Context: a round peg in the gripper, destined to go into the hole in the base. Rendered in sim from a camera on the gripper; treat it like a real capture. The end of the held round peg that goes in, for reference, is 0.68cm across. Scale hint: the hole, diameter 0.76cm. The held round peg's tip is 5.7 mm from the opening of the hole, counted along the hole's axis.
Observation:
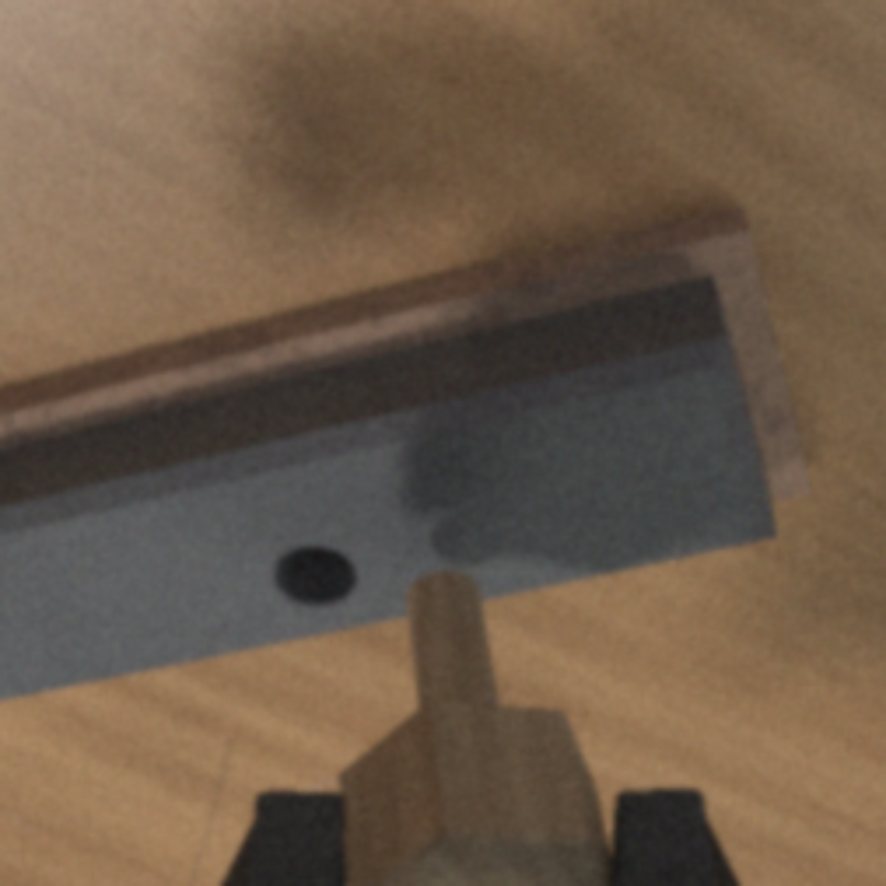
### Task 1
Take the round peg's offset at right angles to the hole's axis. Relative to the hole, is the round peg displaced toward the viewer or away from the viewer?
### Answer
Toward the viewer

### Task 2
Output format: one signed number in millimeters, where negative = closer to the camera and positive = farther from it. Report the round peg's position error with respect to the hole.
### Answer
-4

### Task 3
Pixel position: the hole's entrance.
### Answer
(315, 577)

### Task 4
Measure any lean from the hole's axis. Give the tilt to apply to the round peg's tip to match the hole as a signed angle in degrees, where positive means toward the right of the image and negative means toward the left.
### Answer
+6.4°

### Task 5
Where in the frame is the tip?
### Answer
(443, 597)

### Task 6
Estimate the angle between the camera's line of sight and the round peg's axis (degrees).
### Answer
45.8

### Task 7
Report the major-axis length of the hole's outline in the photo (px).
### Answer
82

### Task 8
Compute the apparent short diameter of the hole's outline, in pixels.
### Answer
57

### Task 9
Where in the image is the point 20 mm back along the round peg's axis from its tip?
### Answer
(468, 770)

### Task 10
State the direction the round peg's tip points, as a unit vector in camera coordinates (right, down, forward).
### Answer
[-0.11, -0.68, 0.72]

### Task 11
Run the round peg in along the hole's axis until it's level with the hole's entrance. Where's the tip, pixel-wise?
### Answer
(443, 552)
